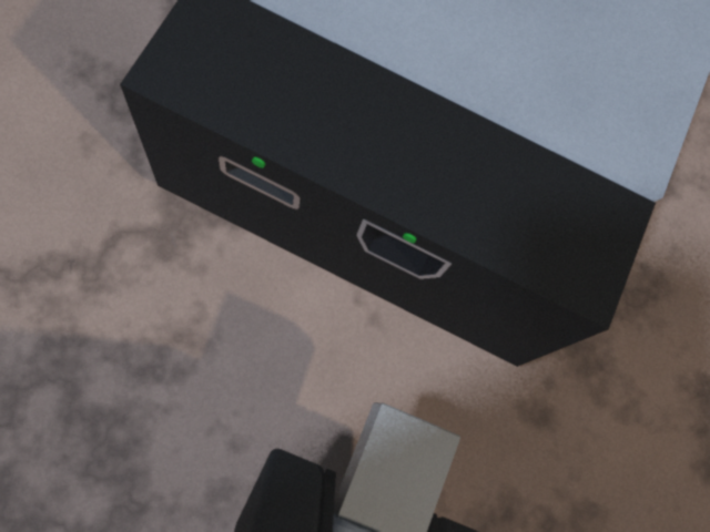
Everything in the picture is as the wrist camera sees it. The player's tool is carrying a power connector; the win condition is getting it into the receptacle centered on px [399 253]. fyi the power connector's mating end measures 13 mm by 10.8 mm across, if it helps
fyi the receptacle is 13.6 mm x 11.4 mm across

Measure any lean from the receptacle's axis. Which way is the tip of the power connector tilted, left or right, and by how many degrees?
Left, 4 degrees
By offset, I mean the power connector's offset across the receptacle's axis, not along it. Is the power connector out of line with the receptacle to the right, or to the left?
right
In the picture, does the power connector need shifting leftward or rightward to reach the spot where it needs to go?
It needs shifting leftward.
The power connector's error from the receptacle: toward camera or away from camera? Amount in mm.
Away from camera, 4.5 mm.
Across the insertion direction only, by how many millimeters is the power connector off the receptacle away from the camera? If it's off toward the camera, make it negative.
+4.5 mm
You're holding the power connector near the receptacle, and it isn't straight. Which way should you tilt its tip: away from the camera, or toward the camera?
away
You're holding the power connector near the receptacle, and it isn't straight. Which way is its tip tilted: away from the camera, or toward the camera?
toward
